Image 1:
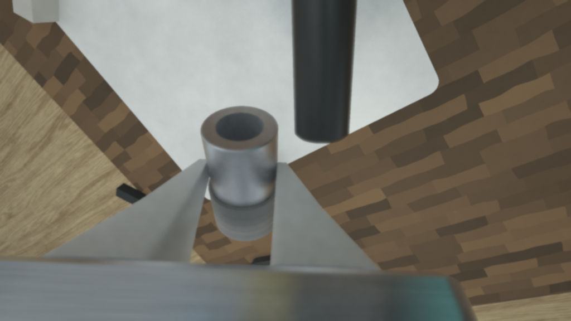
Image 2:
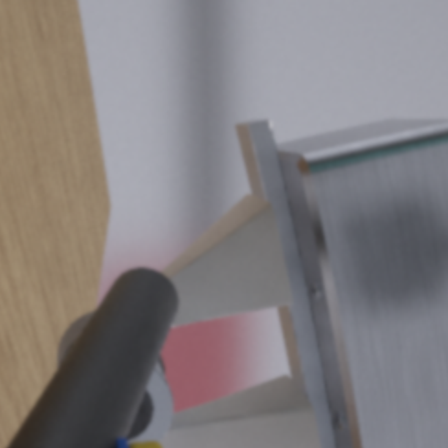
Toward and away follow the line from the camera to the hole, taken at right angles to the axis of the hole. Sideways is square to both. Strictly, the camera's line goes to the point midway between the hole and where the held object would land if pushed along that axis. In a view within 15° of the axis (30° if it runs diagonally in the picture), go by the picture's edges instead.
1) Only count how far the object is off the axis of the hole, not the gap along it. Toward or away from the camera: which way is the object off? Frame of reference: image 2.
Toward the camera
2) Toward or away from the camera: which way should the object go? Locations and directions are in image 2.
Away from the camera
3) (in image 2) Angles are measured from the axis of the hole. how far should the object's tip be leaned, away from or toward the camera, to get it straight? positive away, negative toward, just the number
+3°
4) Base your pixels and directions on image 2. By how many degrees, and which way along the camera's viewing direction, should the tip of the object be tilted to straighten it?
3° away from the camera
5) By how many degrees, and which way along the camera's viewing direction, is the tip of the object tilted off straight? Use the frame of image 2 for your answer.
3° toward the camera
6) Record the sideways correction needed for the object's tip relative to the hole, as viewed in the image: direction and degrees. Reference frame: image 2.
Left, 18°
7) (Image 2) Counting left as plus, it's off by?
-14 mm
